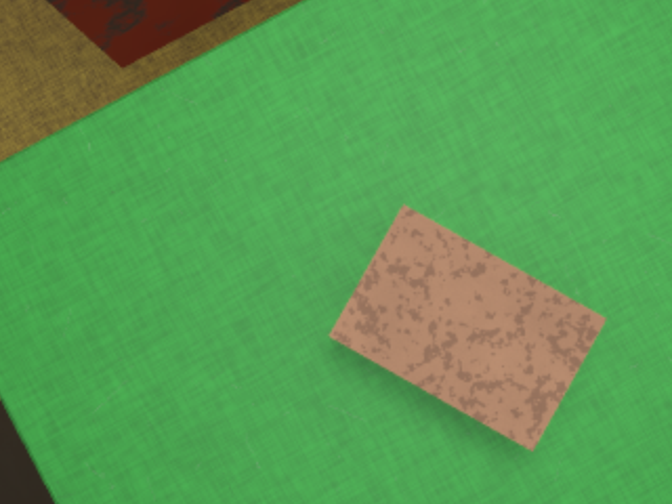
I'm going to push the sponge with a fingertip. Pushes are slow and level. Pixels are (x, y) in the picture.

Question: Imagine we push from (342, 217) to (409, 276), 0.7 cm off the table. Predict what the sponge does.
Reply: It slides along with almost no turn.
